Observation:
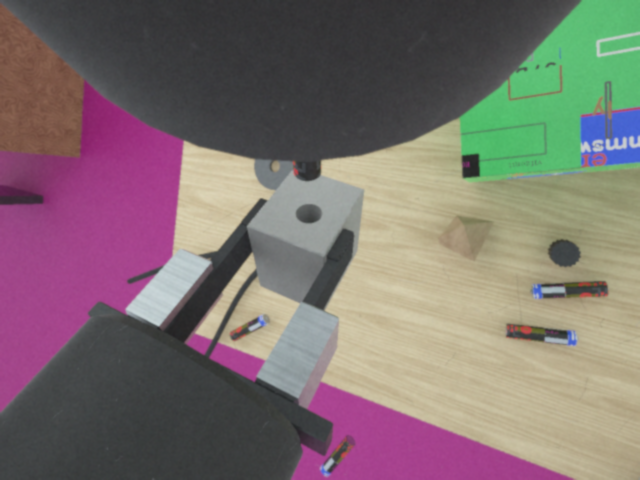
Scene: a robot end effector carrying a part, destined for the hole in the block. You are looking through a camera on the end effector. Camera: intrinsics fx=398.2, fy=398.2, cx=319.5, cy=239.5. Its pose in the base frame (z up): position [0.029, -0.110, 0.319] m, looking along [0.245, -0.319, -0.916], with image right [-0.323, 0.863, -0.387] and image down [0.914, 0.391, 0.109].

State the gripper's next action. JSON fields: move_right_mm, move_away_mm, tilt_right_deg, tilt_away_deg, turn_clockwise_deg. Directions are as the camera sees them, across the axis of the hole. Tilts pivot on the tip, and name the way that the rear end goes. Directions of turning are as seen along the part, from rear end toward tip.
{"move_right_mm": 0.0, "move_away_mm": 0.0, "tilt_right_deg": 0, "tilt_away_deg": 0, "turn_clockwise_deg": 0}
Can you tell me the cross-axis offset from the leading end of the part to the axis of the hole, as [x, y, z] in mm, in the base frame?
[0.0, 0.0, 0.0]
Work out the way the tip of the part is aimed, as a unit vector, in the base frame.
[0.76, 0.00, -0.64]
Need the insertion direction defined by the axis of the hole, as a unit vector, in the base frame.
[0.76, 0.00, -0.64]
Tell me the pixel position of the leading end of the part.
[307, 172]
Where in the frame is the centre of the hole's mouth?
[309, 213]
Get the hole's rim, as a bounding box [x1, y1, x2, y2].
[295, 203, 322, 223]
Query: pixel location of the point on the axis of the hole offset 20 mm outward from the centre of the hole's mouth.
[307, 177]
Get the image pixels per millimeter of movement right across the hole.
2.4
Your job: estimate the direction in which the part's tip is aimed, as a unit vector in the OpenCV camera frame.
[0.00, 0.63, 0.78]
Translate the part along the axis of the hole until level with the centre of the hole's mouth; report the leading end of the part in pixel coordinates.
[309, 213]
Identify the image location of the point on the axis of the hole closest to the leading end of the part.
[307, 172]
